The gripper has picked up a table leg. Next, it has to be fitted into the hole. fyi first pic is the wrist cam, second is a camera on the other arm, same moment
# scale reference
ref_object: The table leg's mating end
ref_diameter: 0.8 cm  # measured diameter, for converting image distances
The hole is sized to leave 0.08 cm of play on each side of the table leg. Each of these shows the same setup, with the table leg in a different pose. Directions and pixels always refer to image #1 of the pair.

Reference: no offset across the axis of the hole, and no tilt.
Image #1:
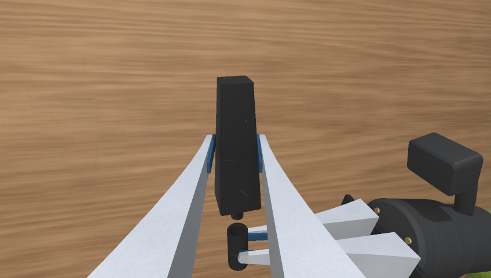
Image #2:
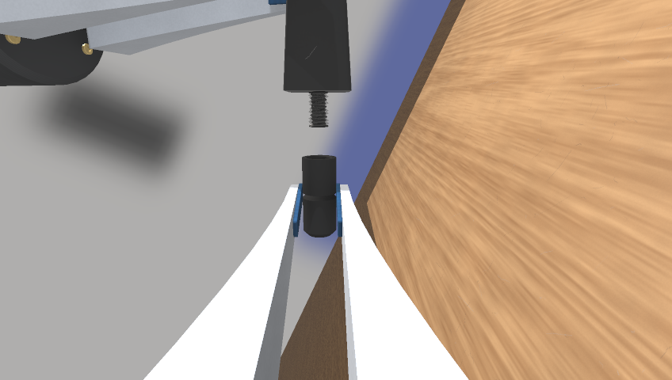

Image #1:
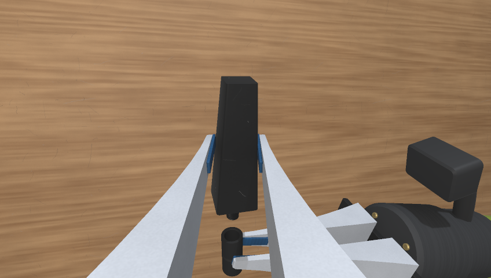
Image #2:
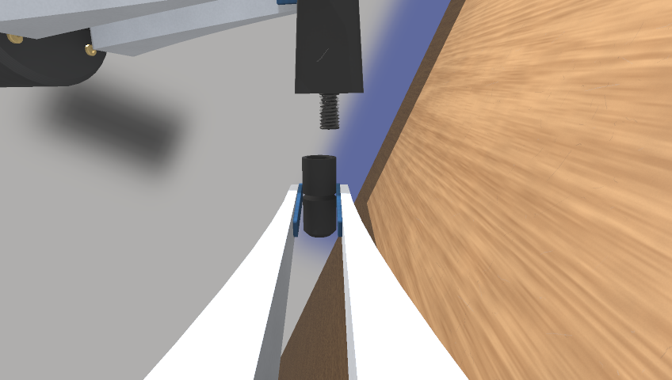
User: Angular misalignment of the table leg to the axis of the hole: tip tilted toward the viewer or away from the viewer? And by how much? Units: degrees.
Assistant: 0 degrees
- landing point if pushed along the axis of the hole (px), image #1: [232, 229]
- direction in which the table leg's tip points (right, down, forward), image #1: [-0.06, 0.89, 0.45]

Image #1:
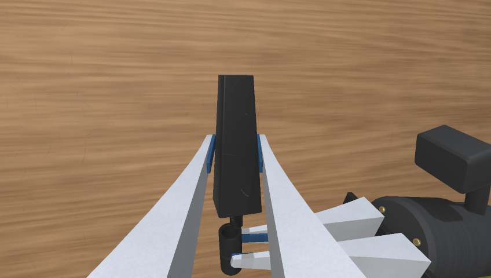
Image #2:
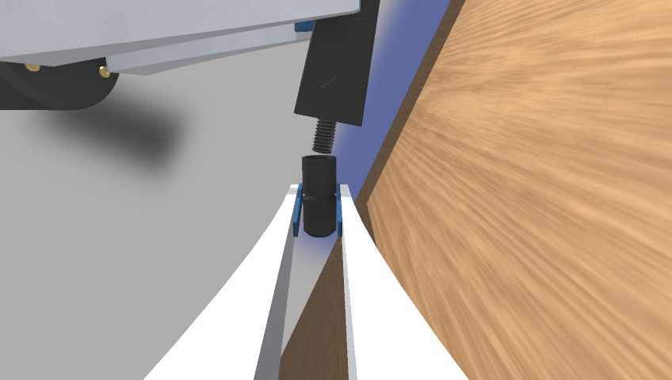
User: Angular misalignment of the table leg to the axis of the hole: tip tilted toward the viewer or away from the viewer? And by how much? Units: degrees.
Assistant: toward, 12 degrees
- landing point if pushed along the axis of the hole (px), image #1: [236, 228]
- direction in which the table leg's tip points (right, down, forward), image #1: [0.00, 0.96, 0.27]

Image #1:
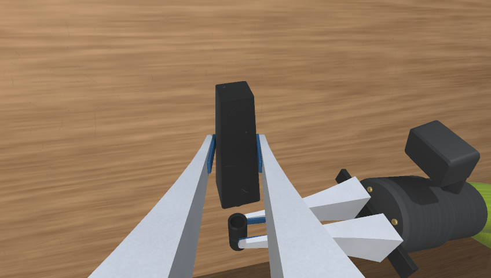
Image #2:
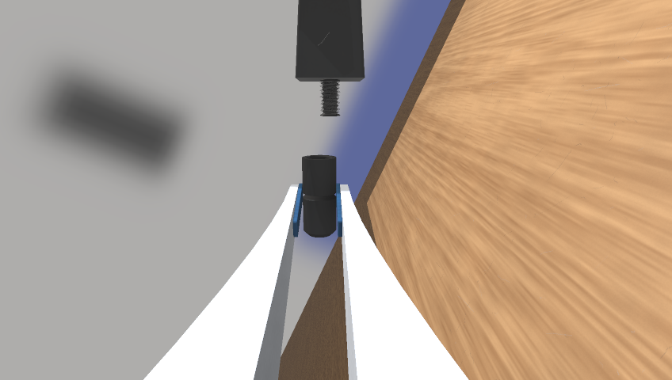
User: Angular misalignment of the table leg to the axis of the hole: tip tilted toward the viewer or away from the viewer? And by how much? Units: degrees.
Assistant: 0 degrees
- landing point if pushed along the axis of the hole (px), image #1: [237, 215]
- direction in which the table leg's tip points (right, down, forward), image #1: [0.00, 0.74, 0.67]
